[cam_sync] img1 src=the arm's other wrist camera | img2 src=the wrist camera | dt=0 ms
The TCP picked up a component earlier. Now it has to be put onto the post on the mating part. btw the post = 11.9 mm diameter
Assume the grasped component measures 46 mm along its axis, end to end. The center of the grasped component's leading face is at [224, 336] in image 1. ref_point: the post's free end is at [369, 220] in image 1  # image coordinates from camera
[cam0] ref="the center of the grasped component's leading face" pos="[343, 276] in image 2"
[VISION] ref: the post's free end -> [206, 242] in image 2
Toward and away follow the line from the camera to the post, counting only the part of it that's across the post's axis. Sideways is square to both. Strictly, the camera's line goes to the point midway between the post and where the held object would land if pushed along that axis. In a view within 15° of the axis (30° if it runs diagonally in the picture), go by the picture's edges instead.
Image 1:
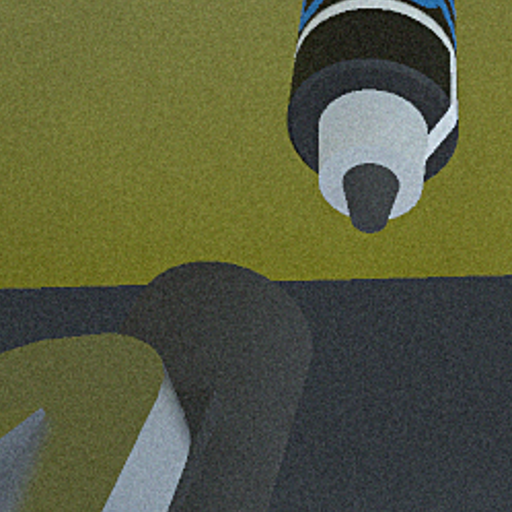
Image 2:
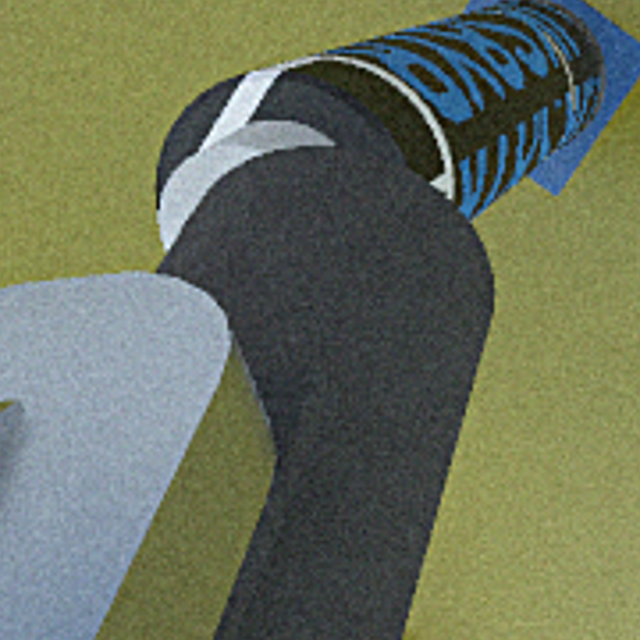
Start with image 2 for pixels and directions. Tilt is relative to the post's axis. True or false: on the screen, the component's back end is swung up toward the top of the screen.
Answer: False
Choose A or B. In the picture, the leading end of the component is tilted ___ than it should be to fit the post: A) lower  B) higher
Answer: B
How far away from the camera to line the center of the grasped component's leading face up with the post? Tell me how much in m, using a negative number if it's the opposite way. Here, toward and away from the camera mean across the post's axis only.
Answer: 0.0118
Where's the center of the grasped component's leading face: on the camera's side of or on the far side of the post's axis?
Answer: camera's side
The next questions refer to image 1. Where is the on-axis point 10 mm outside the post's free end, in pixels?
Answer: [365, 298]
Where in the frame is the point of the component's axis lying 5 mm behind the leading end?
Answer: [210, 368]
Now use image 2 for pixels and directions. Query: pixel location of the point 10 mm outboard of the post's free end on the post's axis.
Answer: [132, 281]
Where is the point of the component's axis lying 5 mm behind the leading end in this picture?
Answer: [319, 331]
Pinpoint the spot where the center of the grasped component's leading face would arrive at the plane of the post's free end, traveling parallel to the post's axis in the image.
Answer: [412, 226]
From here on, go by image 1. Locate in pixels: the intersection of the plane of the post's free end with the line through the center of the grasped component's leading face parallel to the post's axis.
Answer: [241, 232]
